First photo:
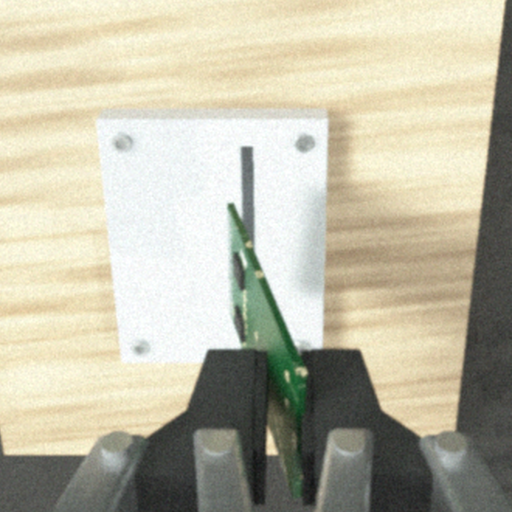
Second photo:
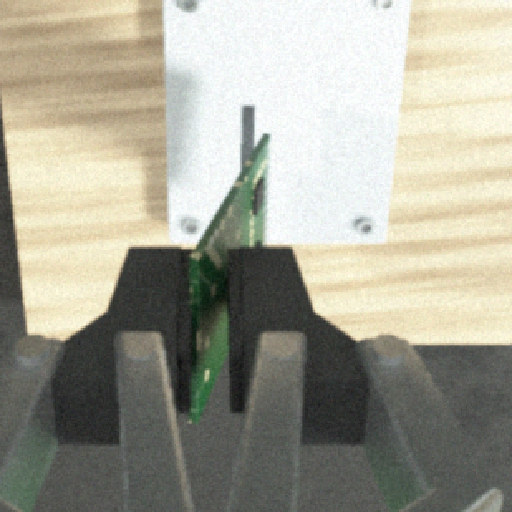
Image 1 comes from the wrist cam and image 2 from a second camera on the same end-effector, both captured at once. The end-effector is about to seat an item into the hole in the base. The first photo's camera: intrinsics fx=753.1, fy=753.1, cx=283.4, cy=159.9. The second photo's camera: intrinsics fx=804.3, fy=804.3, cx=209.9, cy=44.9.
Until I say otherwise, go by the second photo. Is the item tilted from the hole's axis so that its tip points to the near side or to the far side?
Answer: far side

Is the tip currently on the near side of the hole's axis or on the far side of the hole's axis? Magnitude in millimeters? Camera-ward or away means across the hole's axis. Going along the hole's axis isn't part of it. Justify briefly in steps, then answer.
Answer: The second photo: tip at (265, 198), hole at (247, 165)
The first photo: tip at (231, 259), hole at (248, 206)
Let g be the gap along the axis, d the offset away from the second photo's camera, and s the offset to the right in the second photo
s ≈ 3.3 mm
In the second photo it looks 7.2 mm out along the axis: 0.53 g + 0.85 d - 0.01 s = 7.2
In the first photo it looks 11.9 mm out along the axis: 0.45 g - 0.87 d + 0.18 s = 11.9
Solving: g = 18.9 mm, d = -3.2 mm
Answer: 3.2 mm to the near side

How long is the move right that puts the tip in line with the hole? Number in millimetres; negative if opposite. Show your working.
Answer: Tip at (265, 198), hole at (247, 165)
Gap along the axis ≈ 18.7 mm
Pushed straight in, it lands at (260, 152)
Its miss has a component of 14.0 px right
Scale that way ≈ 4.27 px/mm
Offset = 14.0 / 4.27 = 3.3 mm
Answer: -3.3

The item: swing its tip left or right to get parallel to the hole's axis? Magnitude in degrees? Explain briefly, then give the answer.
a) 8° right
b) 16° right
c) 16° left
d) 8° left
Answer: Tip at (265, 198)
50 mm back along its center line: (194, 342)
If it were straight, that would be at (285, 382)
The difference has a component of 86.8 px left
At about 6.44 px/mm, that's 86.8 / 6.44 = 13.5 mm
Its back end leans asin(13.5 / 50) = 16° that way, so its tip points right
Answer: c

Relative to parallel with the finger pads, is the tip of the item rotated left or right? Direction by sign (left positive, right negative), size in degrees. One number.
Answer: -16
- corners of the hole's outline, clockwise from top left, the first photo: (239, 145), (253, 145), (255, 263), (242, 263)
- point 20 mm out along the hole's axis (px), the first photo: (244, 248)
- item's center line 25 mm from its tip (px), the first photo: (260, 336)
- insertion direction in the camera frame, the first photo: [0.00, -0.40, 0.92]
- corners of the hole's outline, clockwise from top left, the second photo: (241, 105), (255, 105), (252, 221), (239, 221)
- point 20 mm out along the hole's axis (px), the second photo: (251, 215)
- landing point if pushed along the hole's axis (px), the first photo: (236, 219)

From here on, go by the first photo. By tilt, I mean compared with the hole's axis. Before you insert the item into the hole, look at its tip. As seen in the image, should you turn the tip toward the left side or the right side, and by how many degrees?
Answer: The right side, 17 degrees

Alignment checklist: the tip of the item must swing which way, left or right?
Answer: right
